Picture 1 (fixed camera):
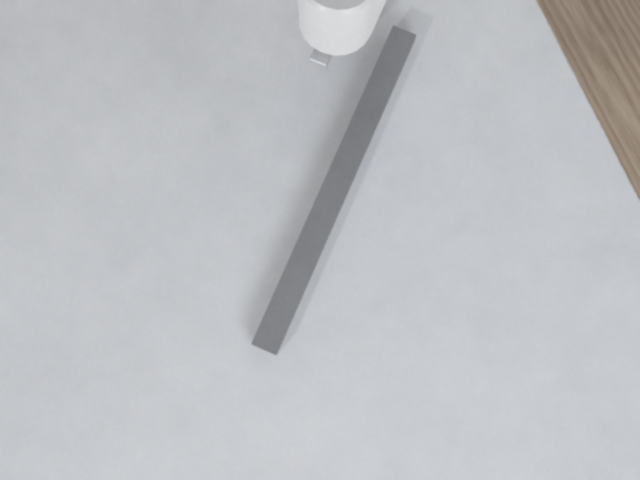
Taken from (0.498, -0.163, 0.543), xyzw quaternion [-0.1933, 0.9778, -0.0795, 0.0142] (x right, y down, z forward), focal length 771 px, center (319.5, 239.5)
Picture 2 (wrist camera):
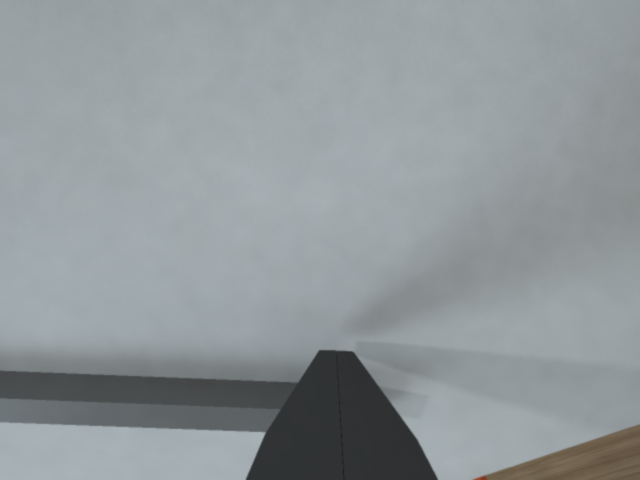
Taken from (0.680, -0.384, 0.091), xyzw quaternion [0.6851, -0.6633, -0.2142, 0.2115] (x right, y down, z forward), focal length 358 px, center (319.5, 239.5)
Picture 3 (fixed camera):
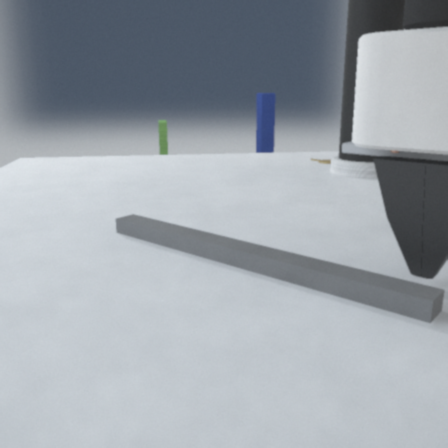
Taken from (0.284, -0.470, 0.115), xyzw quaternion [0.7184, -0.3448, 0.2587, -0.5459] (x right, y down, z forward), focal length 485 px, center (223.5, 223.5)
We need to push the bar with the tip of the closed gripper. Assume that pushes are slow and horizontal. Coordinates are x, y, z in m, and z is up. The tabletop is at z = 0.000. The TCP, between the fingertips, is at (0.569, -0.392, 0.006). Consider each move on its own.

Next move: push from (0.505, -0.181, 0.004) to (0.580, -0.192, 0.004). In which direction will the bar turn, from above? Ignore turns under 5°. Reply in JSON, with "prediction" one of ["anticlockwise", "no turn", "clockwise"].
{"prediction": "clockwise"}

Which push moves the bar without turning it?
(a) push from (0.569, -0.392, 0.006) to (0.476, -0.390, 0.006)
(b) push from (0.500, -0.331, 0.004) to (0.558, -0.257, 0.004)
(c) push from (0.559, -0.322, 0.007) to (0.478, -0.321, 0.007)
(b)

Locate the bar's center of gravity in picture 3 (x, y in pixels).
(244, 254)

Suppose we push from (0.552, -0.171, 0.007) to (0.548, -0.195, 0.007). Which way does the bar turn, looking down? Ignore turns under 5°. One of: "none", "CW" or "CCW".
none

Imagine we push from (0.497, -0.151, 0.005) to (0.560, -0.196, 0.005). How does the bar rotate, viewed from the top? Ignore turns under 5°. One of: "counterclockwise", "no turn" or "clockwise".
clockwise

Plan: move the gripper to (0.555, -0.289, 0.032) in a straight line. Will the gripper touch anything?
No

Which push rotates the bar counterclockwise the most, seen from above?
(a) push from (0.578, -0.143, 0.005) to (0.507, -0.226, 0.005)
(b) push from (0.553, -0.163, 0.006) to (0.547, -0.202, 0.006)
(a)
